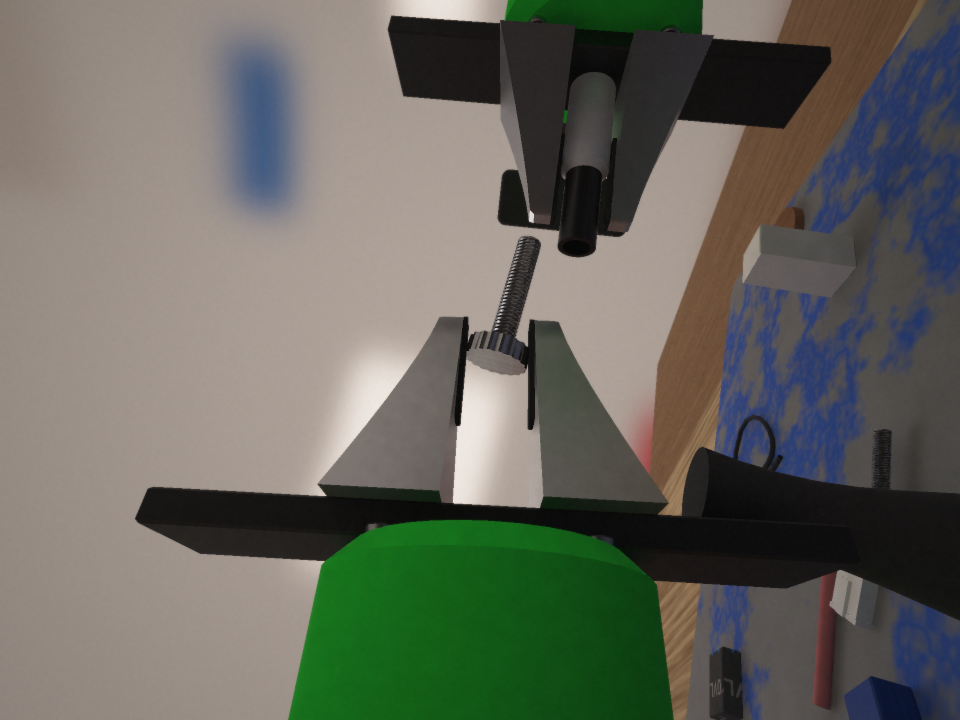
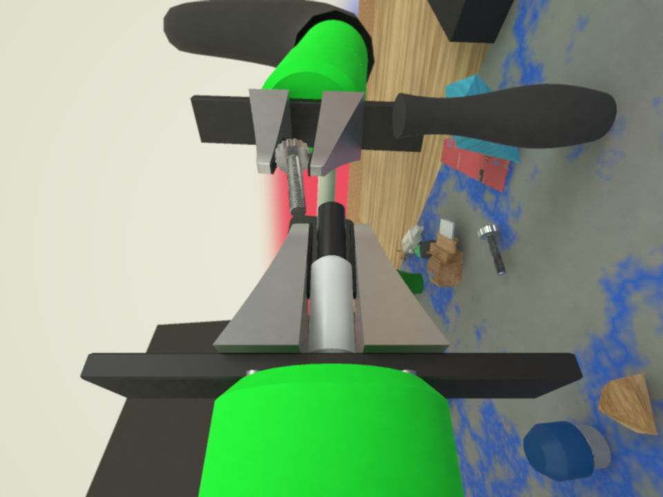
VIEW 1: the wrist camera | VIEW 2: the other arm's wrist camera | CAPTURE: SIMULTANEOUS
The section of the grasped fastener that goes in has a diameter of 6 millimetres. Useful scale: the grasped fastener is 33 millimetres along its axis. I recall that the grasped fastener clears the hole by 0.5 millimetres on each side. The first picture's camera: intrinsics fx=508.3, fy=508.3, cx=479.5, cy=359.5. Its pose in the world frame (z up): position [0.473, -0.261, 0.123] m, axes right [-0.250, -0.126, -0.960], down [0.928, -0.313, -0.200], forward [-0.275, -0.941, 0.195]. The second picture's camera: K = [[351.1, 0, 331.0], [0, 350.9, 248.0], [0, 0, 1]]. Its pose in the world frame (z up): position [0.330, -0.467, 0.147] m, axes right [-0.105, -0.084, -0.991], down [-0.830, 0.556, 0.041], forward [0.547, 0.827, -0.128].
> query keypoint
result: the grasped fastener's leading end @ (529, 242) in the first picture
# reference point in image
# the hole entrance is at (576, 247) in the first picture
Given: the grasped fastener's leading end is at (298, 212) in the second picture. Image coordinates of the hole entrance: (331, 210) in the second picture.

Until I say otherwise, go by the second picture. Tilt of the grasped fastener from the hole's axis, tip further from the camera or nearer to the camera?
Nearer

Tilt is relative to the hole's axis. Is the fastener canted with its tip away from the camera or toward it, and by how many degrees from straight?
Tip toward the camera, 4°

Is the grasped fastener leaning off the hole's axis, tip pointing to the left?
No

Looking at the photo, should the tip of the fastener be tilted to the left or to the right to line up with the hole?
To the left.

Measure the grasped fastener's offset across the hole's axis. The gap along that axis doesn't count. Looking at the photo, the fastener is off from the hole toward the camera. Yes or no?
No

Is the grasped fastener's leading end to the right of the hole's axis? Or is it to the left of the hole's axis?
Left

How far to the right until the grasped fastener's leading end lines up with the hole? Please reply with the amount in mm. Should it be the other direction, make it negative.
11.5
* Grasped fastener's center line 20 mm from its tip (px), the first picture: (509, 313)
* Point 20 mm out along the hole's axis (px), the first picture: (568, 321)
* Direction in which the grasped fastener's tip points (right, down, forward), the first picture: [0.27, -0.90, 0.34]
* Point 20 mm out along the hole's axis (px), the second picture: (331, 169)
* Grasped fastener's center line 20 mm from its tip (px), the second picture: (294, 174)
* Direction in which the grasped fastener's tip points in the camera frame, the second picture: [0.12, 0.79, -0.60]
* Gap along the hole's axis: 1.4 mm
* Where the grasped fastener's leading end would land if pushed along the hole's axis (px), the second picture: (298, 215)
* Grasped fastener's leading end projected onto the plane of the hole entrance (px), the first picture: (530, 237)

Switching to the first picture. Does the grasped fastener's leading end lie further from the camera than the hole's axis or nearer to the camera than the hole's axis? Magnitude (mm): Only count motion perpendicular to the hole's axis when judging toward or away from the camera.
Nearer, 2.9 mm

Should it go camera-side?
No.

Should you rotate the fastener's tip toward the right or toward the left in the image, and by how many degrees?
Toward the left, 7°

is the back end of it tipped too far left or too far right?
left
